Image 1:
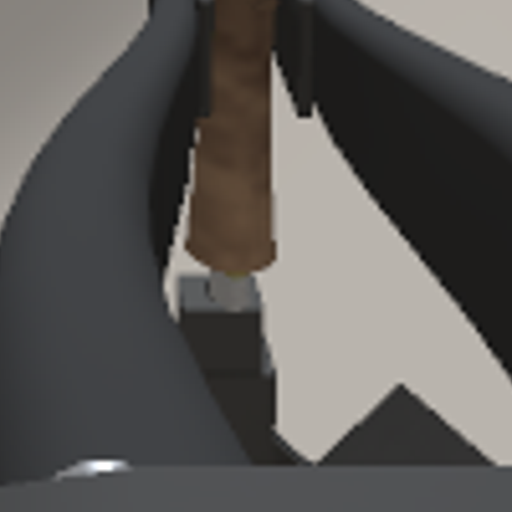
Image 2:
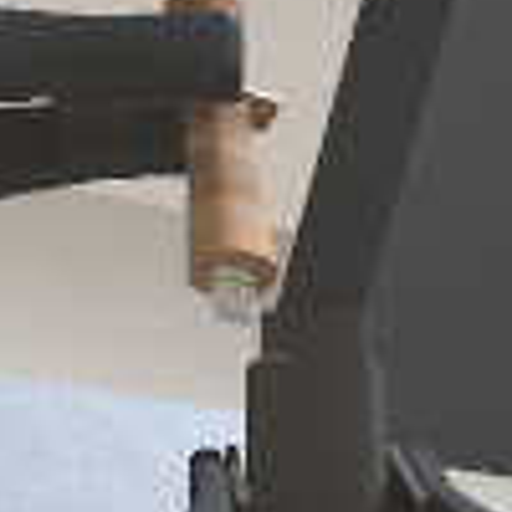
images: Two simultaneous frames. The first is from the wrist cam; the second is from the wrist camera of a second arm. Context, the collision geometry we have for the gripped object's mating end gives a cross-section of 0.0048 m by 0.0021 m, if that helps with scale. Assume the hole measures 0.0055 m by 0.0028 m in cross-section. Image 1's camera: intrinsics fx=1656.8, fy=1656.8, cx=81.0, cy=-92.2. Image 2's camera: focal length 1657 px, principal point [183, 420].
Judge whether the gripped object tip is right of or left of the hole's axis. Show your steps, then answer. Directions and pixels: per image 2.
Tip at [236, 317], hole at [313, 334]
Gap along the axis ≈ 2.1 mm
Pushed straight in, it lands at [236, 332]
Its miss has a component of 76.8 px left
Scale that way ≈ 8.65 px/mm
Offset = 76.8 / 8.65 = 8.9 mm
So: left
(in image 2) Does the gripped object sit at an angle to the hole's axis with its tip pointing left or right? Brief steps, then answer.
Tip at [236, 317]
30 mm back along its center line: [216, 126]
If it were straight, that would be at [240, 125]
The difference has a component of 24.4 px left
At about 7.92 px/mm, that's 24.4 / 7.92 = 3.1 mm
Its rear end leans asin(3.1 / 30) = 6° that way, so its tip points right
So: right
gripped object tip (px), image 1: [228, 302]
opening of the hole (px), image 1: [219, 291]
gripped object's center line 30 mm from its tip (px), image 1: [235, 54]
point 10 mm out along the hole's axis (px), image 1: [221, 210]
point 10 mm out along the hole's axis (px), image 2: [312, 265]
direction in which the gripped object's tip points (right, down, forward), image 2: [0.07, 0.84, -0.54]
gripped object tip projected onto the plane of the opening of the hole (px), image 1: [228, 320]
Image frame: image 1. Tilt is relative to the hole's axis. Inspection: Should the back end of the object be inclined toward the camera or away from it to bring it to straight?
The back end should be inclined 6° away from the camera.
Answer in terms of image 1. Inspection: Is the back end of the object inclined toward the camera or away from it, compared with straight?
The back end is inclined 6° toward the camera.
